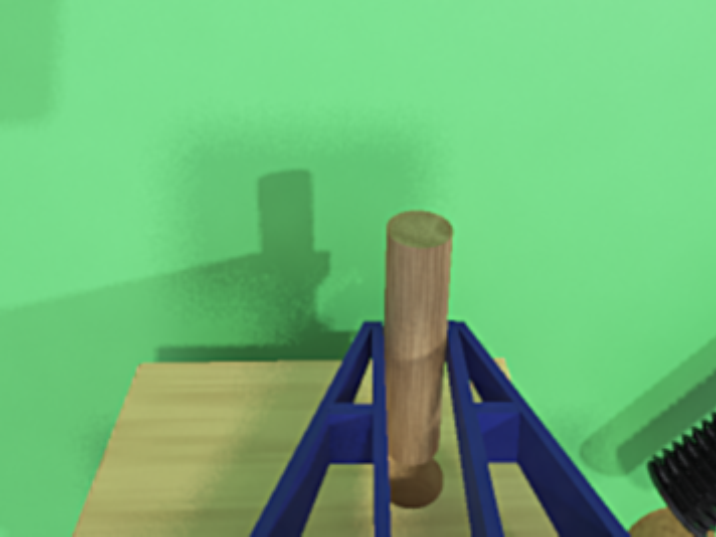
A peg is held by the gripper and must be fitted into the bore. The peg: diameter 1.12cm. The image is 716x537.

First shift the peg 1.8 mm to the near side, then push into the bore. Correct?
Yes. It's already straight, so go ahead.
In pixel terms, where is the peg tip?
(410, 438)
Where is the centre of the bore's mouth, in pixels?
(409, 476)
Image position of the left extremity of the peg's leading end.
(380, 435)
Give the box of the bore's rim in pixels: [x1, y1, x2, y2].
[374, 447, 443, 509]
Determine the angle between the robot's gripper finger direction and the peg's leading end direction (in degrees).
87
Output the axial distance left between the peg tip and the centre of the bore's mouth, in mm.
7.2
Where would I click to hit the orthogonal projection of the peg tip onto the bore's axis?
(410, 446)
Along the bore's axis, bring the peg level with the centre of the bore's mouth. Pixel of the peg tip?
(408, 467)
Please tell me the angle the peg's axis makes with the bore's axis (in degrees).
2
